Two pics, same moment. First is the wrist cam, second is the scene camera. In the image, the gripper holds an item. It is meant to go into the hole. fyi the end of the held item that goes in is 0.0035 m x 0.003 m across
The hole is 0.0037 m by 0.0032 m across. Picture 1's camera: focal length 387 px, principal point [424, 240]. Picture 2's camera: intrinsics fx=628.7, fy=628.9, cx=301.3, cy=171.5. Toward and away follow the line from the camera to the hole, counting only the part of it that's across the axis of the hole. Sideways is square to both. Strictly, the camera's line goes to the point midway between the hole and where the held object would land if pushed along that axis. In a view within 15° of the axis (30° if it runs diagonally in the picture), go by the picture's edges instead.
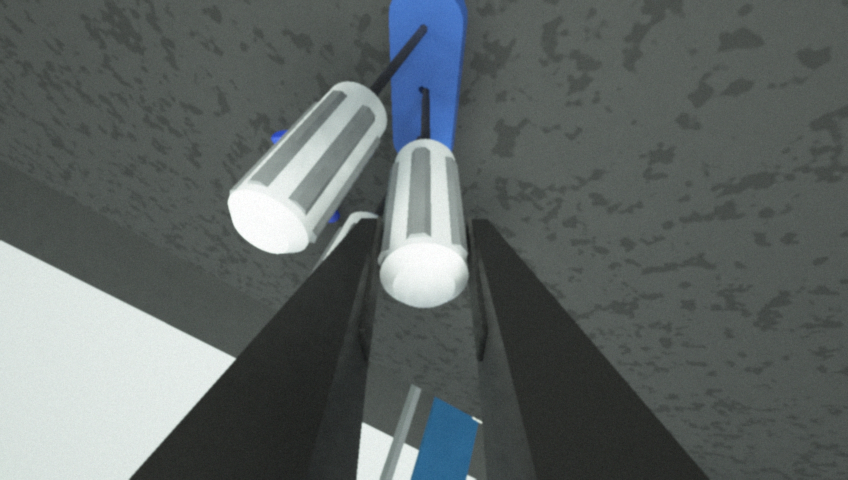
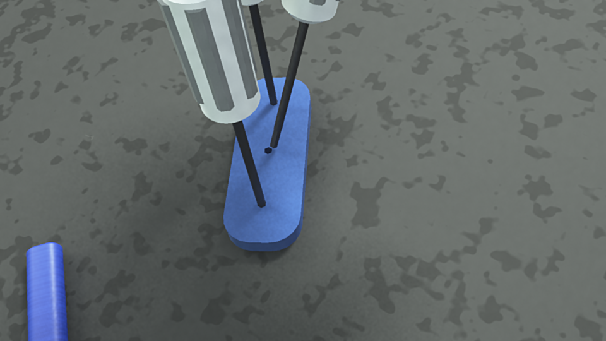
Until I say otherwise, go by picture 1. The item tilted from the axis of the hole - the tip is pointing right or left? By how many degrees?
left, 10 deg

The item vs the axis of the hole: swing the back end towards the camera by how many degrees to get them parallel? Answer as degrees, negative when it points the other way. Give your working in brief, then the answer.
Tip at [425, 91]
50 mm back along its center line: [425, 141]
If it were straight, that would be at [384, 157]
The difference has a component of 31.3 px closer to the camera
At about 2.15 px/mm, that's 31.3 / 2.15 = 14.6 mm
Its back end leans asin(14.6 / 50) = 17° that way, so its tip points farther from the camera
So: -17

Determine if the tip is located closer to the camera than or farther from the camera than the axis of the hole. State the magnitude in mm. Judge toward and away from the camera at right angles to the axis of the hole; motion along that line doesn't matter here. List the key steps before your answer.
Picture 1: tip at [425, 91], hole at [421, 89]
Picture 2: tip at [273, 145], hole at [268, 150]
Let g be the gap along the axis, d the offset away from picture 1's camera, and s the offset to the right in picture 1
s ≈ 1.8 mm
In picture 1 it looks -0.5 mm out along the axis: 0.55 g + 0.84 d - 0.01 s = -0.5
In picture 2 it looks 1.4 mm out along the axis: 0.59 g - 0.57 d - 0.57 s = 1.4
Solving: g = 2.2 mm, d = -2.0 mm
So: closer, 2.0 mm

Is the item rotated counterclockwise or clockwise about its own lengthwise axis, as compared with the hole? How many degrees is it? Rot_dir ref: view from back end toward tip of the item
Unclear from this view: somewhere between 9 deg clockwise and 23 deg counterclockwise. I'd look again from closer, or from another side.

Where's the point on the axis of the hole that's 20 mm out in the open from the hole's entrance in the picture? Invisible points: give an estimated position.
[407, 112]

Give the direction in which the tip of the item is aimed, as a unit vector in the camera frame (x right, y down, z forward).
[0.01, -0.64, 0.77]

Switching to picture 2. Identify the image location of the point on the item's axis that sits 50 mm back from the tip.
[297, 49]

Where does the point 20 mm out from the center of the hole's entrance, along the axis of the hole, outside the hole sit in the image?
[260, 121]

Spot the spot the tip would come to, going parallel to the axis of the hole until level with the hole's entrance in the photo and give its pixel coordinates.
[274, 148]

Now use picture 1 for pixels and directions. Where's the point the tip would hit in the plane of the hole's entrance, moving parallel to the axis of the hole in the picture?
[427, 89]
